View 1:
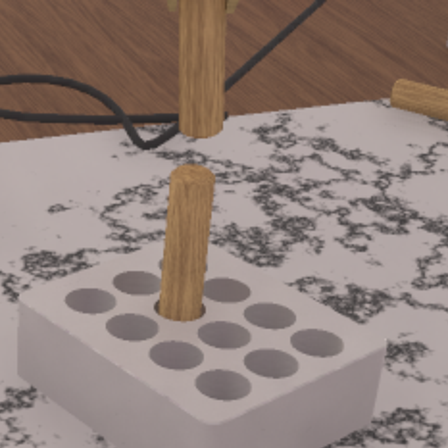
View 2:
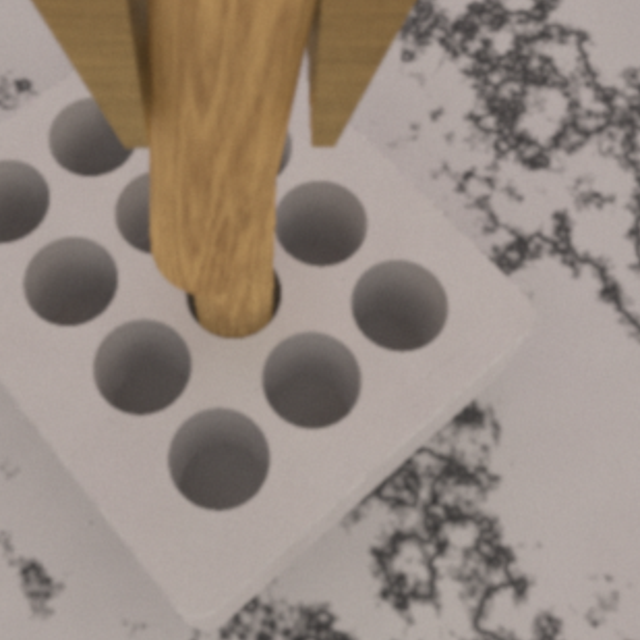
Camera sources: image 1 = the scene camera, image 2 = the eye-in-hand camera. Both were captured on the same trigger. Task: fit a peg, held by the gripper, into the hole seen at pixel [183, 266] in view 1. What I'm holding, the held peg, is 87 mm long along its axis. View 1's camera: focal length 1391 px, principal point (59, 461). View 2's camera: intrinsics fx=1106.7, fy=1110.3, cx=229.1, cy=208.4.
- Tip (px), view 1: (200, 131)
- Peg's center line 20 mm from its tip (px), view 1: (201, 76)

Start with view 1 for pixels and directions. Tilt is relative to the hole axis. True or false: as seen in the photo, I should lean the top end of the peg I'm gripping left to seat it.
False
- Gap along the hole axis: 62.6 mm
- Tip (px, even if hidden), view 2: (205, 247)
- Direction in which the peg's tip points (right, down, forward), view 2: [-0.06, 0.41, 0.91]
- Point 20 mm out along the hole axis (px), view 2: (215, 434)
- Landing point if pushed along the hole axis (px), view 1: (185, 287)

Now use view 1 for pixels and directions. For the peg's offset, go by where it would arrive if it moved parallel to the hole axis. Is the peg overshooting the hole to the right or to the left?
right
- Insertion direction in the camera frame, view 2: [0.02, 0.41, 0.91]
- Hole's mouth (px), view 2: (218, 458)
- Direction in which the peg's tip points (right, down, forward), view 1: [0.05, 0.81, 0.59]
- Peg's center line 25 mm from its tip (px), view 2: (213, 170)

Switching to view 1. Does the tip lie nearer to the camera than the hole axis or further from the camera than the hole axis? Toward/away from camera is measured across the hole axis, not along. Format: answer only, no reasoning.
Nearer
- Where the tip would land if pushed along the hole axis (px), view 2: (219, 369)
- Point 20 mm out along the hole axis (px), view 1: (187, 219)

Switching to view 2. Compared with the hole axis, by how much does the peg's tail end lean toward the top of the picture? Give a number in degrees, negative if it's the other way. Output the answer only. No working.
-0.2
